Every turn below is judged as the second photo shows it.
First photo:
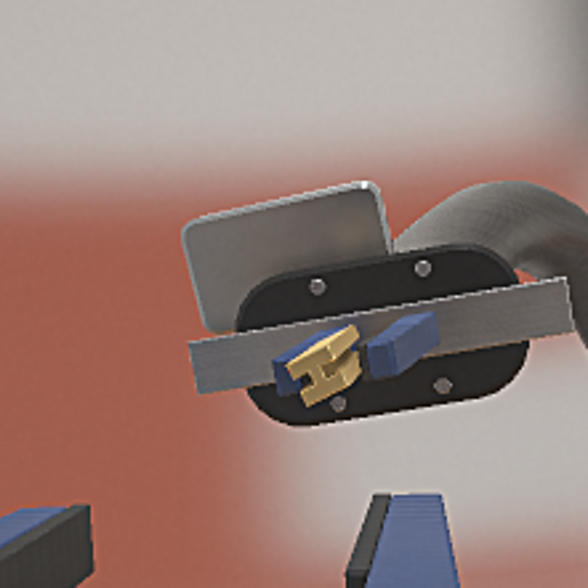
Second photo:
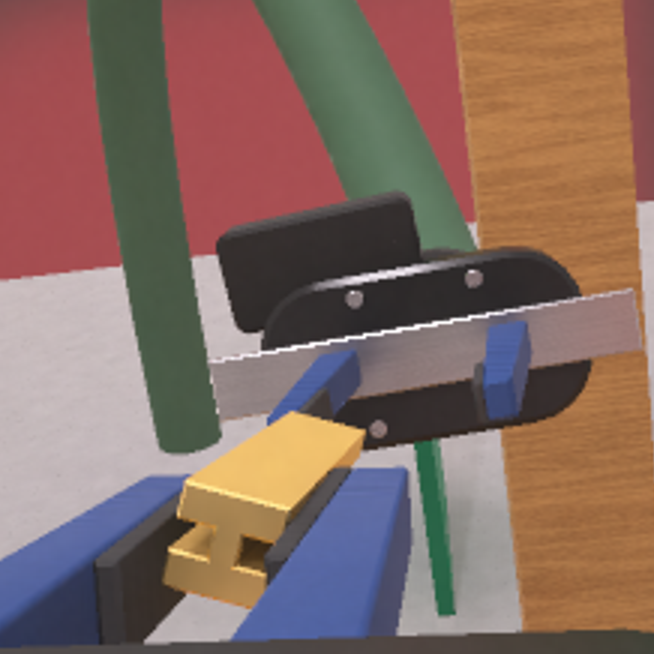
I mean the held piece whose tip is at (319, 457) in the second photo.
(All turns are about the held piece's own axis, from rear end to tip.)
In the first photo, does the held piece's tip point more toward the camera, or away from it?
toward

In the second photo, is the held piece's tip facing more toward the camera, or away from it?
away

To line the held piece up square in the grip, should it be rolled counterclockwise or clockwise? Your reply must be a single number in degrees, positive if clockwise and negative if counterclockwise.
-17

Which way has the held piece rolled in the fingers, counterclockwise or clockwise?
clockwise
